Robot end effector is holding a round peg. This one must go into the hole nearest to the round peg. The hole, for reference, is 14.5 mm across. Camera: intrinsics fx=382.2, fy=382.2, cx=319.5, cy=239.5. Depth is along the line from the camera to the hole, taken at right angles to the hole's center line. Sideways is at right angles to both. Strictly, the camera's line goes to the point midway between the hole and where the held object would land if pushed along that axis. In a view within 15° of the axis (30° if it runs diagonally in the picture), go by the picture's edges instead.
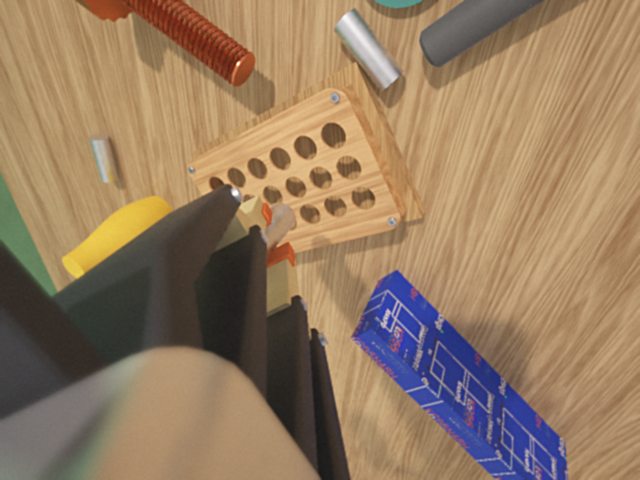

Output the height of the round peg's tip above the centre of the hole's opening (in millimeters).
45.4
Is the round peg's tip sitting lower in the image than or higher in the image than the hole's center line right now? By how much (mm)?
0.4 mm higher
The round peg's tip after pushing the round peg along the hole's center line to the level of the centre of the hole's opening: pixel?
(320, 177)
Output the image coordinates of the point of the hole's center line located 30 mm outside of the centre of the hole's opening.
(296, 202)
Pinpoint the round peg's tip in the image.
(282, 215)
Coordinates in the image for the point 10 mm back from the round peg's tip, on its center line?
(273, 225)
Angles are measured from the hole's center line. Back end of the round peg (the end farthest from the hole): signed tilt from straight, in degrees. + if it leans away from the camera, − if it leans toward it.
-5°
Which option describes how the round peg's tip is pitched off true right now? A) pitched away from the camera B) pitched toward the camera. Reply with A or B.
A
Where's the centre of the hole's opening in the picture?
(320, 178)
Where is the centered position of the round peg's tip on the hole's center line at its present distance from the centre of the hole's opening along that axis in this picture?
(282, 217)
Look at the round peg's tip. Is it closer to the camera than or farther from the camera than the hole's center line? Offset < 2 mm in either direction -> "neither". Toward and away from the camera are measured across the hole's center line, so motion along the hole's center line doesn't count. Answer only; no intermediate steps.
neither
